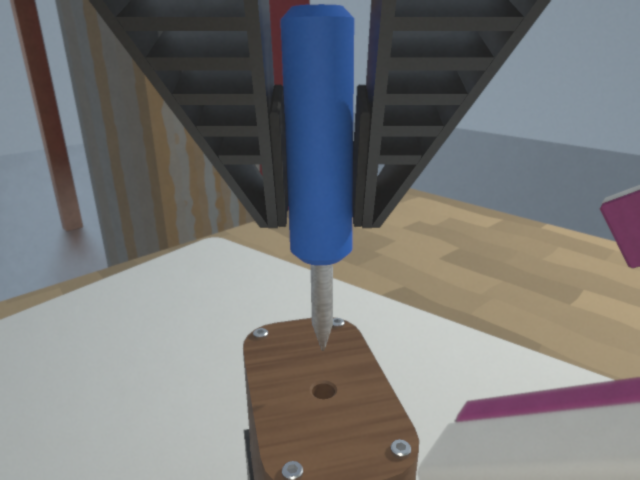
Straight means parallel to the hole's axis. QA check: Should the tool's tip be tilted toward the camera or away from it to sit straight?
The tip should be tilted 2.5° away from the camera.

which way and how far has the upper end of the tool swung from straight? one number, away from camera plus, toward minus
+2.5°

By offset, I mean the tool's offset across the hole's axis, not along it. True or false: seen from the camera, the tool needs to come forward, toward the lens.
True

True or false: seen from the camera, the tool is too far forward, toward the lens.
False

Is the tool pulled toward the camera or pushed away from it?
pushed
